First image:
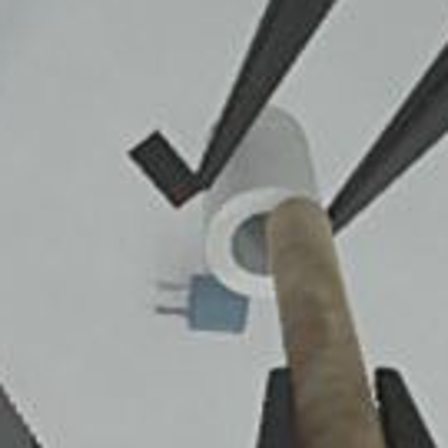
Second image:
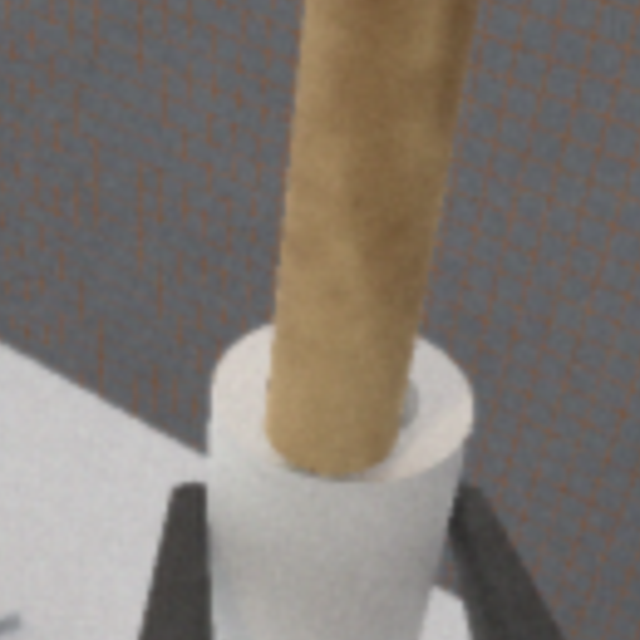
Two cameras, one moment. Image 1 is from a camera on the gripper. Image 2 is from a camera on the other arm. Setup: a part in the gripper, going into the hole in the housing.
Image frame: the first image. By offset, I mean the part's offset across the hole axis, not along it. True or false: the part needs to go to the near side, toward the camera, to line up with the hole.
False

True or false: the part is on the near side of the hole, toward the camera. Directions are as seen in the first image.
True
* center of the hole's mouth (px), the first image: (267, 244)
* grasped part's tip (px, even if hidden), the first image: (296, 221)
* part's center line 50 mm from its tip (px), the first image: (328, 385)
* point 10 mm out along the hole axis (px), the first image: (271, 272)
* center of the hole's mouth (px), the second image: (342, 394)
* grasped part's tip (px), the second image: (328, 441)
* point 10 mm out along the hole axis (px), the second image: (355, 307)
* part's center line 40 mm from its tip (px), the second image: (390, 15)
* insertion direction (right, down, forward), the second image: [-0.02, 0.70, 0.71]
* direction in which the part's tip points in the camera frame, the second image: [-0.02, 0.70, 0.71]
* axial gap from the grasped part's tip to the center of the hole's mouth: 0 mm
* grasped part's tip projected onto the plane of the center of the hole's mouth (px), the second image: (328, 444)
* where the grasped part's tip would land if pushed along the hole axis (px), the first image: (295, 220)

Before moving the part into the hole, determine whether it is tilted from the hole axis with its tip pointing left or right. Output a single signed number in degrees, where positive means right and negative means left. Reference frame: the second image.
0

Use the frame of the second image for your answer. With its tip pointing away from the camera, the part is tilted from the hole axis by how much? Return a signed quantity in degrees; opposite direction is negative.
0
